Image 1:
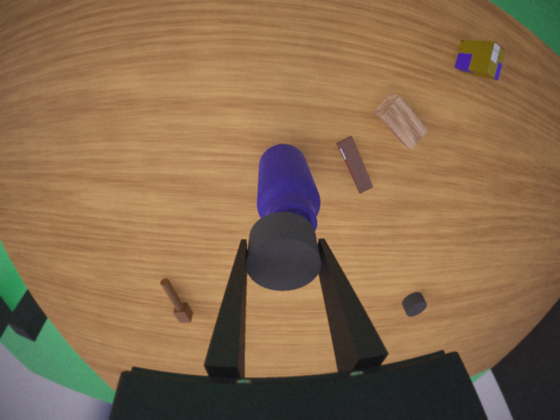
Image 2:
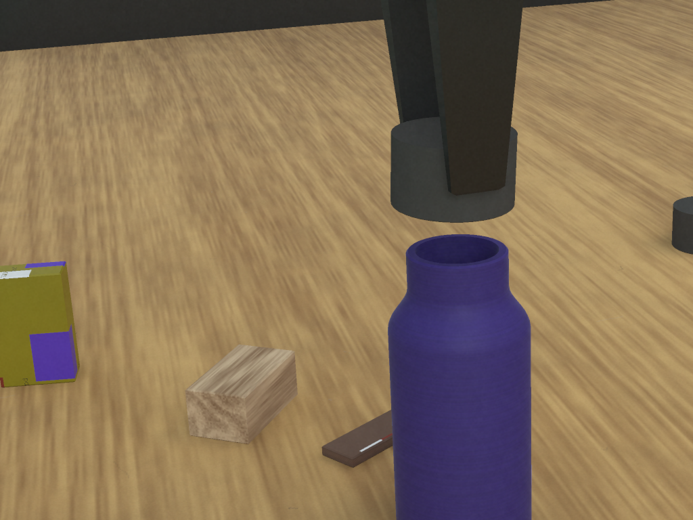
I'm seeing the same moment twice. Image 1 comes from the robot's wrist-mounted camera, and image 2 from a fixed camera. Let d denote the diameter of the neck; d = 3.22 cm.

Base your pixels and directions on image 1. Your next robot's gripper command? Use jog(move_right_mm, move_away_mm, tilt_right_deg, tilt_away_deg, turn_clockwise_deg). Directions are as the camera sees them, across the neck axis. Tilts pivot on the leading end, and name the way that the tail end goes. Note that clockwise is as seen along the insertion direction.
jog(6.7, 4.7, 2, -2, 0)
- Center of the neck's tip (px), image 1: (292, 226)
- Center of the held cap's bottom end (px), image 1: (282, 239)
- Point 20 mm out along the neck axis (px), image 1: (295, 246)
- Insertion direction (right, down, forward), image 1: [-0.05, -0.52, 0.85]
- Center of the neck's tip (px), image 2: (456, 249)
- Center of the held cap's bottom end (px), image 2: (452, 202)
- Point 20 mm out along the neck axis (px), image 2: (455, 188)
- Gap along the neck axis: 17.9 mm
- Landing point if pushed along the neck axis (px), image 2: (453, 258)
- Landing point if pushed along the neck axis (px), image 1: (280, 221)
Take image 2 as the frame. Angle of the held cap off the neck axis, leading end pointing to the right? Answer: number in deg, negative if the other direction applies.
-3
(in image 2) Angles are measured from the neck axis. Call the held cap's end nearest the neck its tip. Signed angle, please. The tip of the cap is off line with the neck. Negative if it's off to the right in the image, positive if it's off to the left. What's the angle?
3°
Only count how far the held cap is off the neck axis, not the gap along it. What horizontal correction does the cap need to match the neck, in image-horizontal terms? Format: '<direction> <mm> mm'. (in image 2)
right 1.0 mm
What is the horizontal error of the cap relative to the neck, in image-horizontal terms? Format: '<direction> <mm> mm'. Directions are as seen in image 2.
left 1.0 mm
